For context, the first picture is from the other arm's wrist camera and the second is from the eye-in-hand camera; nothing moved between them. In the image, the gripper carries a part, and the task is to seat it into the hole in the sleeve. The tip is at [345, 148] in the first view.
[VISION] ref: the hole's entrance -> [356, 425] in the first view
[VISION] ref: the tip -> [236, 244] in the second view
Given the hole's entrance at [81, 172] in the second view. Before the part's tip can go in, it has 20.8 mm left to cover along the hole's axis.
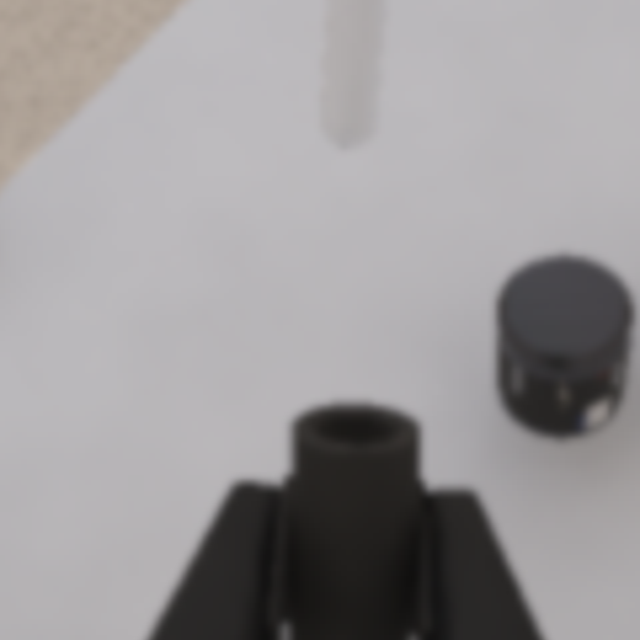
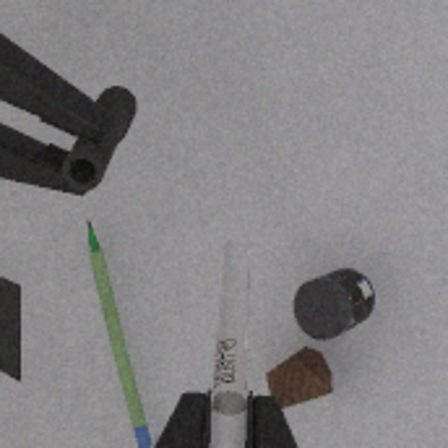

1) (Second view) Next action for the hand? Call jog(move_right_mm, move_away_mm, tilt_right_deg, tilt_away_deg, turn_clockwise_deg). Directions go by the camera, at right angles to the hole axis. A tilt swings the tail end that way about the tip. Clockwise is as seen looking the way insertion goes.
jog(-56.5, 0.3, -1, -3, 0)
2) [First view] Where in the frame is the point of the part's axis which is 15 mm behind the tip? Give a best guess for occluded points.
[353, 48]
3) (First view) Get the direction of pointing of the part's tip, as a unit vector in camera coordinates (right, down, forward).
[-0.08, 0.99, 0.14]
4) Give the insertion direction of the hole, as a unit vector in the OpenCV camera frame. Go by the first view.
[-0.03, 0.99, 0.16]
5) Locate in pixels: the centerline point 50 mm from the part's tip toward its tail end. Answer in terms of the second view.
[231, 348]
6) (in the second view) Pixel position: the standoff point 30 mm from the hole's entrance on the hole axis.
[60, 213]
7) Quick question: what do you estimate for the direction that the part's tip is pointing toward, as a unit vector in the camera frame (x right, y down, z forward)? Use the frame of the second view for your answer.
[0.01, -0.50, 0.86]
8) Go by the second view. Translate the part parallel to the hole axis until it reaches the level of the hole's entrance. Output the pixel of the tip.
[237, 213]
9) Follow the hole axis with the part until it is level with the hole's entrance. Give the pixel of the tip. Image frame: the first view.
[341, 284]
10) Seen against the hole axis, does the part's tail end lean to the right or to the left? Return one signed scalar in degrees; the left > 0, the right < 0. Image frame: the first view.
-3
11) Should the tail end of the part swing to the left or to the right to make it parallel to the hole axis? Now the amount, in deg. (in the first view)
Left, 3 degrees
